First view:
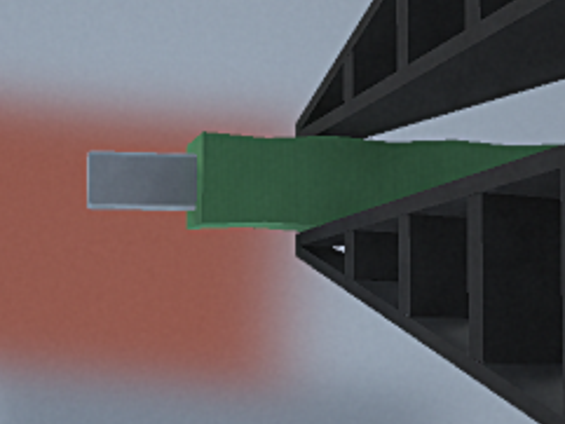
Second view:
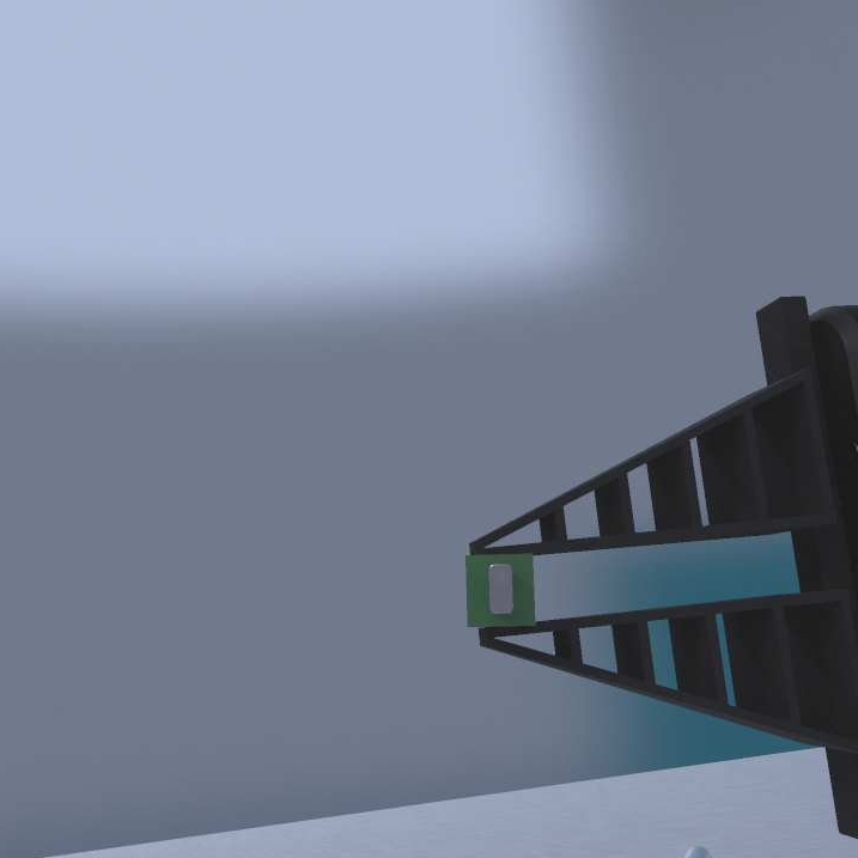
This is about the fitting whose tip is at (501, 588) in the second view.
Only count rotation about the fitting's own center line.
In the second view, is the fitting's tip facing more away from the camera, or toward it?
toward
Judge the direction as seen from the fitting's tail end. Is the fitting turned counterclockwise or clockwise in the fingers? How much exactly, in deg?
counterclockwise, 4.6°
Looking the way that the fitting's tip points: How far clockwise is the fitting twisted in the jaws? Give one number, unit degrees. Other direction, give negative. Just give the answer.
-4.6
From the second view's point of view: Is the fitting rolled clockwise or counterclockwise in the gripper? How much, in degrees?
clockwise, 4.6°
